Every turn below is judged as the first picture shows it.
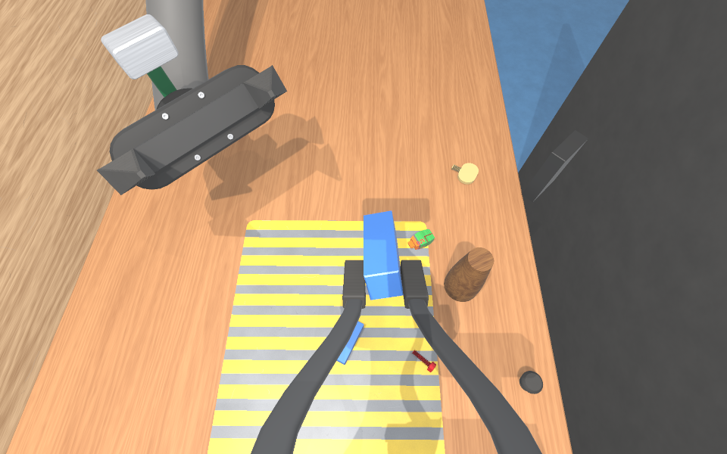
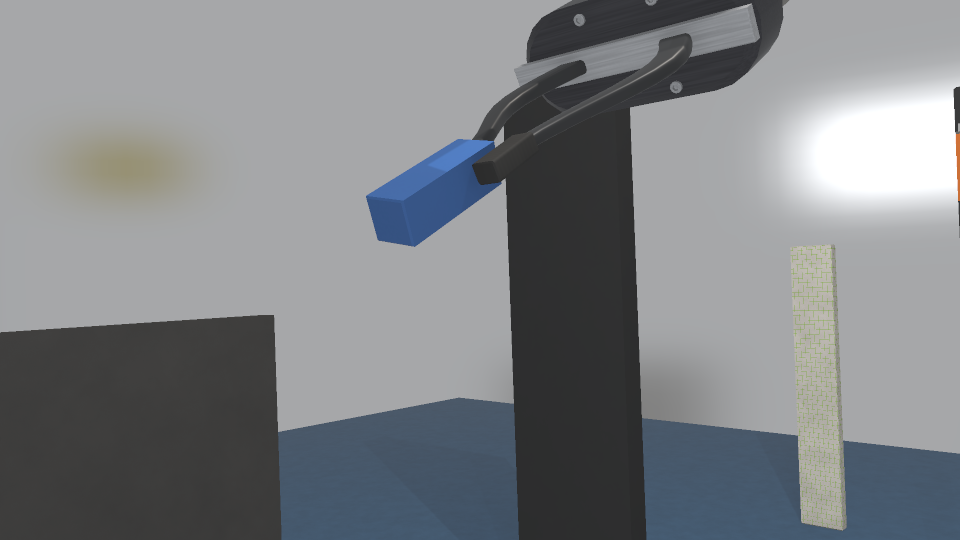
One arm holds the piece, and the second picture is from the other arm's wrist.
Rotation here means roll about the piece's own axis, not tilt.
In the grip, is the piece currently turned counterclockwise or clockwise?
counterclockwise
